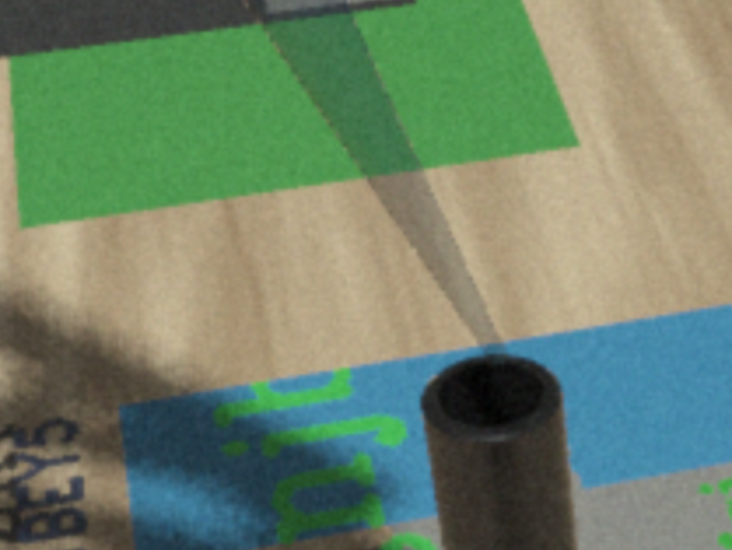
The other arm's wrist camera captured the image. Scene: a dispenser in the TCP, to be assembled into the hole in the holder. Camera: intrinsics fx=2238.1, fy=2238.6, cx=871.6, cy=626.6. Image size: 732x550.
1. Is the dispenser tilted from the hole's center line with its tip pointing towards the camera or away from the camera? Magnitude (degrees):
8 degrees towards
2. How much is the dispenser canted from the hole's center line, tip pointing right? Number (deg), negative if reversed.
20
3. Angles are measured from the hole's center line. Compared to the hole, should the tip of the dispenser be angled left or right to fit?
Left.
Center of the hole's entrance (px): (491, 394)
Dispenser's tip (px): (499, 359)
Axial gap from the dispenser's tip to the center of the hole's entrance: 4.3 mm
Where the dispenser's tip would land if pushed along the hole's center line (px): (504, 395)
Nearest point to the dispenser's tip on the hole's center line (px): (487, 358)
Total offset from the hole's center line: 1.3 mm
